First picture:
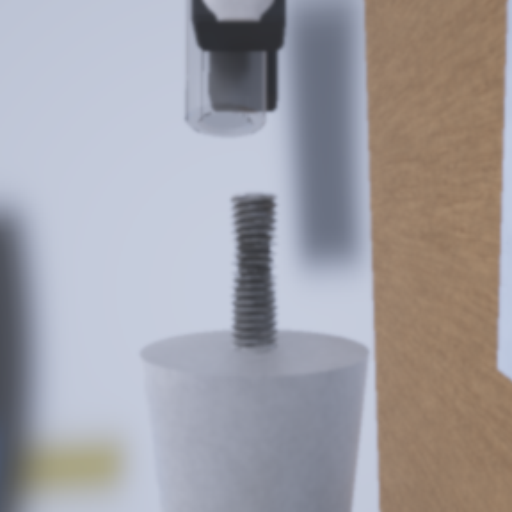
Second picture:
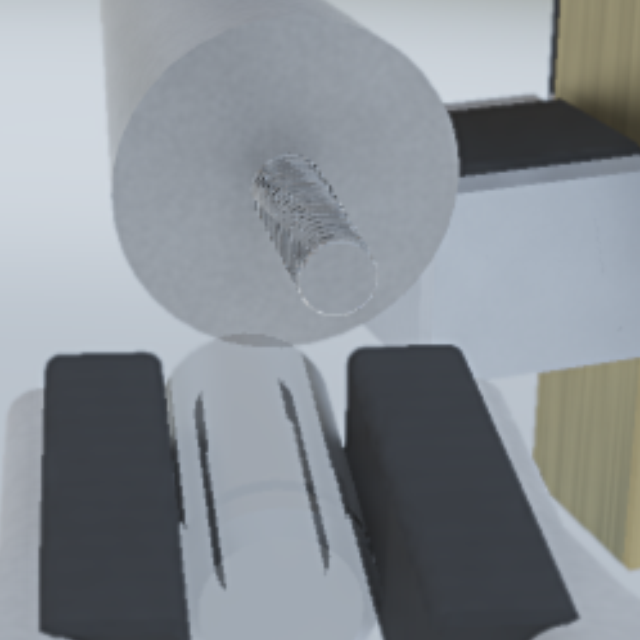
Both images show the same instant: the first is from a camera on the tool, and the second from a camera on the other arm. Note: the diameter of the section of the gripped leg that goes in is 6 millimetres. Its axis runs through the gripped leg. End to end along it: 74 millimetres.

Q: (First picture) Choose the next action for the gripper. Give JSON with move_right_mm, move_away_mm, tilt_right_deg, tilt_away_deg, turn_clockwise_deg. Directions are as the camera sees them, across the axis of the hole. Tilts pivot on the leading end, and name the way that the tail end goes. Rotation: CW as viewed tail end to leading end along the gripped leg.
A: {"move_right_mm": -3.7, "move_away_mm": 7.8, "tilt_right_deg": -1, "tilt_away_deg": -5, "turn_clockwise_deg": 0}

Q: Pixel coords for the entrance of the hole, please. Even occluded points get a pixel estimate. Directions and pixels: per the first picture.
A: (225, 124)

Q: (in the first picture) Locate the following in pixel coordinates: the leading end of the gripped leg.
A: (253, 195)

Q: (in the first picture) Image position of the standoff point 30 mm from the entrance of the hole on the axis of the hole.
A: (225, 339)

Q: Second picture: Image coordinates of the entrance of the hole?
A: (243, 409)

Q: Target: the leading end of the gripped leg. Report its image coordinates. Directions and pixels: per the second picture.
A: (338, 279)

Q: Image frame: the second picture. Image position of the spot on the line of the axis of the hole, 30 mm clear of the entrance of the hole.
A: (212, 238)

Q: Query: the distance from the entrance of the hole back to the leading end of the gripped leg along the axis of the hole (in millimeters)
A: 11.8

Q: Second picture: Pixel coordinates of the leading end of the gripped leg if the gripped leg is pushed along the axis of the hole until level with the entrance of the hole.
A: (362, 350)

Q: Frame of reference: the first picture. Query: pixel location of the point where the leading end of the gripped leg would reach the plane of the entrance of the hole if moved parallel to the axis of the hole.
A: (253, 99)

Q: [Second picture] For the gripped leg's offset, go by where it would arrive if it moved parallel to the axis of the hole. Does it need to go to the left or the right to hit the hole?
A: left
